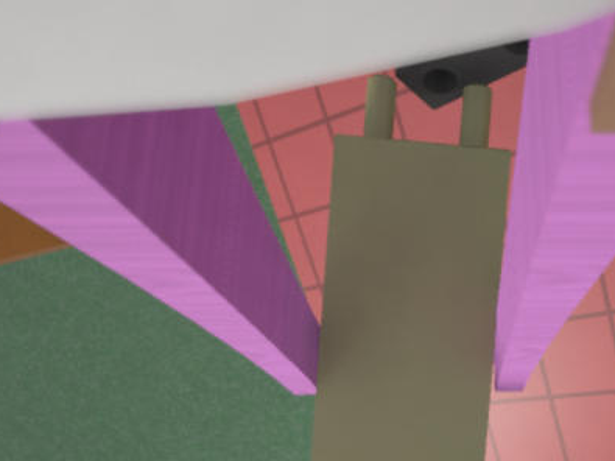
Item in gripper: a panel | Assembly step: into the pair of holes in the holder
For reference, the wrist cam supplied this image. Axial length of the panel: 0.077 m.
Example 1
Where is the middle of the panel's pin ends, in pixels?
(430, 83)
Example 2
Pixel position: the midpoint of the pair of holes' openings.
(479, 61)
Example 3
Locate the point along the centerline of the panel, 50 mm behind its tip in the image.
(408, 363)
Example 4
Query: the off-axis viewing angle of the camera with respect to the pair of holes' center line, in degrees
49°
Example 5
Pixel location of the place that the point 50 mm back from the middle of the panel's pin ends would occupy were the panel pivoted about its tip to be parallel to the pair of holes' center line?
(430, 350)
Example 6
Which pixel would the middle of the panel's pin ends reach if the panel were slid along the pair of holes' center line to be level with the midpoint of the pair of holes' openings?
(430, 75)
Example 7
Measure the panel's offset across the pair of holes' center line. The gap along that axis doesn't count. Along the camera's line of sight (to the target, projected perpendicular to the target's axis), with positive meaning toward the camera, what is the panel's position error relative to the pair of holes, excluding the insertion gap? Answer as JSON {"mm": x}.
{"mm": -3.3}
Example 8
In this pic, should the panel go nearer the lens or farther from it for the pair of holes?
Nearer
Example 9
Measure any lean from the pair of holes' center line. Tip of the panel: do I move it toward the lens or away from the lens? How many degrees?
Away from the lens, 19°
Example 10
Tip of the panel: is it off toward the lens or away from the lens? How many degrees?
Toward the lens, 19°
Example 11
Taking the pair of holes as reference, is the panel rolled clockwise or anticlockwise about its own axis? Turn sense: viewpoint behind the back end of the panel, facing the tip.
Clockwise
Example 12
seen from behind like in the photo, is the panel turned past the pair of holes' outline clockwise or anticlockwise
clockwise
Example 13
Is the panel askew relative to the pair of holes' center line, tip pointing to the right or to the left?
Right
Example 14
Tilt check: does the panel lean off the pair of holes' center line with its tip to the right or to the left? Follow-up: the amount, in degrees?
Right, 6°
